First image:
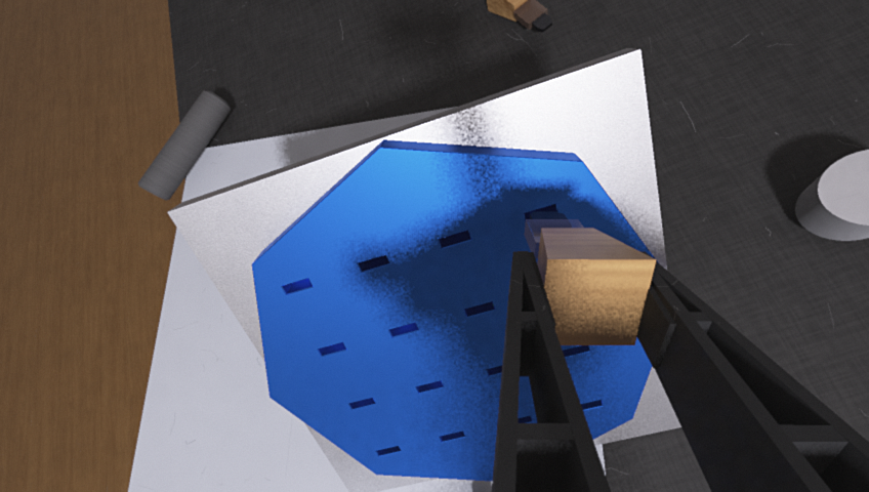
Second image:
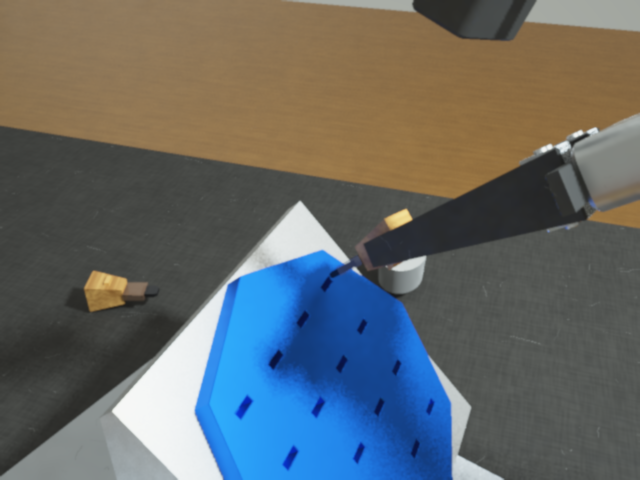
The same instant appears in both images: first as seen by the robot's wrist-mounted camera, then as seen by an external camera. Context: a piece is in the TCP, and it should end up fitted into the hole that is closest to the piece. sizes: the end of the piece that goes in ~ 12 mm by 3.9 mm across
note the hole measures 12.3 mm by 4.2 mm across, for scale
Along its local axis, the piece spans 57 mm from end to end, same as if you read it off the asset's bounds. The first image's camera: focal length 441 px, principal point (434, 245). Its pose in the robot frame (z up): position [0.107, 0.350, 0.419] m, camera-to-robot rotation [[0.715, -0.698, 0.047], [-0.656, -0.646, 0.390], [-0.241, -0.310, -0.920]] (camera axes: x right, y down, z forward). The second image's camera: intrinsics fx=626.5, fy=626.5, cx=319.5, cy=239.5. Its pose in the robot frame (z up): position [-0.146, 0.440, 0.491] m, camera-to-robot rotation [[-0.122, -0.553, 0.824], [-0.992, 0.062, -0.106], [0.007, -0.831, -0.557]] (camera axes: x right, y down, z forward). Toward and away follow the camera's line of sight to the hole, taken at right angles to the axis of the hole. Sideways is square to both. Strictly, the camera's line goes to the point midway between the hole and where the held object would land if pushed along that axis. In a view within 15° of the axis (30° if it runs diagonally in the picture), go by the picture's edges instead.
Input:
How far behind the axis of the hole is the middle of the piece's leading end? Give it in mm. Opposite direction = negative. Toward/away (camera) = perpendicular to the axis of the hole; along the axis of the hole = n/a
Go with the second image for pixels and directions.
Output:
-1.1
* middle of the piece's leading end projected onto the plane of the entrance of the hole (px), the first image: (539, 205)

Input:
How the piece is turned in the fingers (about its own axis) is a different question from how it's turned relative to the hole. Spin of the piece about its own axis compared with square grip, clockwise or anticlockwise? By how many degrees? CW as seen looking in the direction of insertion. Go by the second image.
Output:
0°
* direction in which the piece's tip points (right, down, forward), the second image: [-0.67, 0.41, 0.62]
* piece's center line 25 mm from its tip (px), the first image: (561, 246)
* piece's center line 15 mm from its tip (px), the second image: (351, 264)
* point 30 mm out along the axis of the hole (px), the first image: (560, 249)

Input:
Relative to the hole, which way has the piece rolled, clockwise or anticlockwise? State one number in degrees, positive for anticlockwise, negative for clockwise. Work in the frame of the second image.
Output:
-18
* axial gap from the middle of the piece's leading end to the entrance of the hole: 9.5 mm
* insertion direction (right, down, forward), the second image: [-0.67, 0.41, 0.62]
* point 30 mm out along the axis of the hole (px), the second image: (362, 265)
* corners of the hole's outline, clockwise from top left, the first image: (524, 213), (556, 204), (558, 213), (526, 223)
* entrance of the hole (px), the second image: (327, 284)
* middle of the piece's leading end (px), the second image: (334, 274)
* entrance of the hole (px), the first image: (541, 213)

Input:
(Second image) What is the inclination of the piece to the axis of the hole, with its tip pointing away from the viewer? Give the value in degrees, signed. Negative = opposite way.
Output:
0
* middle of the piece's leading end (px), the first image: (544, 215)
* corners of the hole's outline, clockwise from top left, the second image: (328, 276), (332, 281), (325, 292), (320, 287)
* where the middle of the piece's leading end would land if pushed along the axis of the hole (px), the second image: (323, 280)
